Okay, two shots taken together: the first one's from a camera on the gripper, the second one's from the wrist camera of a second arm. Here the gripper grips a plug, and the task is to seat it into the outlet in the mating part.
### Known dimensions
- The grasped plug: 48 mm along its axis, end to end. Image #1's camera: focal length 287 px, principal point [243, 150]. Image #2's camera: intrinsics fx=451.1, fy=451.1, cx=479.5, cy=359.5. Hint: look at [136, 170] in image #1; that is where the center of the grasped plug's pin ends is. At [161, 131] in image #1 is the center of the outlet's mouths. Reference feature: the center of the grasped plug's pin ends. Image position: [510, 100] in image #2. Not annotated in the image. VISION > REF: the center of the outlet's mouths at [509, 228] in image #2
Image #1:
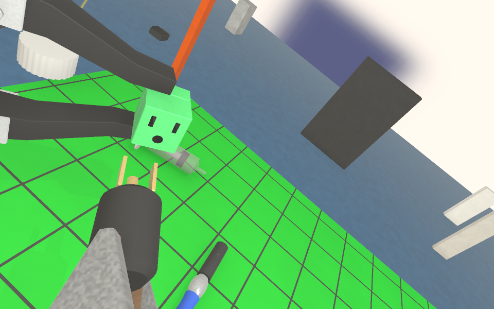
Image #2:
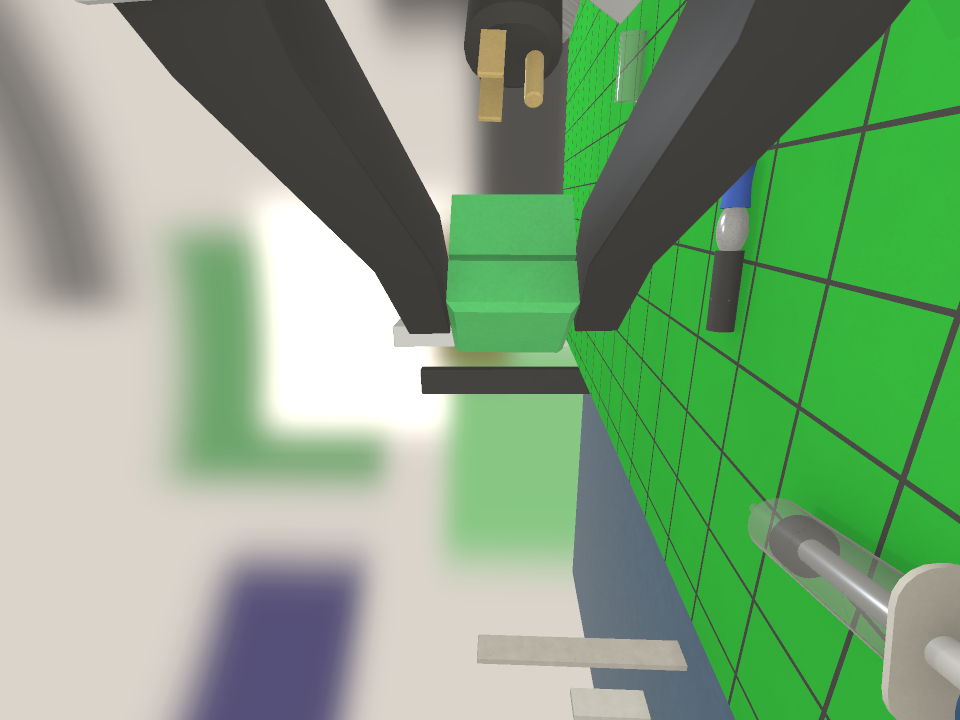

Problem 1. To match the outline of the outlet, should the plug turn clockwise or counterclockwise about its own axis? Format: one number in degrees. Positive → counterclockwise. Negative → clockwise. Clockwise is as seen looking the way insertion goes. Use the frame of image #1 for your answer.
-1
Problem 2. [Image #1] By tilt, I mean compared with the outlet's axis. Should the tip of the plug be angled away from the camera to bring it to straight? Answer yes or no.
yes
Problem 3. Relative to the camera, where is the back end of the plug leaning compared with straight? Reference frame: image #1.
Away from the camera
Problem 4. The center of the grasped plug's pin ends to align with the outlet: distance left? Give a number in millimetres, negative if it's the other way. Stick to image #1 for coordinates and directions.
-10
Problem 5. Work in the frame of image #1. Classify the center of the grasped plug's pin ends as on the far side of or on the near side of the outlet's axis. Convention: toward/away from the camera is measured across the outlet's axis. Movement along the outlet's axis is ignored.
near side
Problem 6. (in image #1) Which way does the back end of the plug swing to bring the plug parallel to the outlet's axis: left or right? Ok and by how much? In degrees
right, 2°
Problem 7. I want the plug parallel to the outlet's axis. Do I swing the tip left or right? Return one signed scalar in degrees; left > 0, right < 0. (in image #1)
2
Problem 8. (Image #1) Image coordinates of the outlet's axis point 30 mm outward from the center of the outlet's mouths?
[159, 174]
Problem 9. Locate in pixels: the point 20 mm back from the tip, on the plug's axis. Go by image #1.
[130, 209]
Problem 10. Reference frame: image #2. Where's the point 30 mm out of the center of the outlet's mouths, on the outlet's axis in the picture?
[509, 137]
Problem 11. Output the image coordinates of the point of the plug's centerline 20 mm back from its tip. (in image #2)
[513, 44]
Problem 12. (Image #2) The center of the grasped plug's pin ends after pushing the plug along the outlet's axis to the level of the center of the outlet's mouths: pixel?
[510, 198]
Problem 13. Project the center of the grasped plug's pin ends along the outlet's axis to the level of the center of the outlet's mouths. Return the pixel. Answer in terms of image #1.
[141, 126]
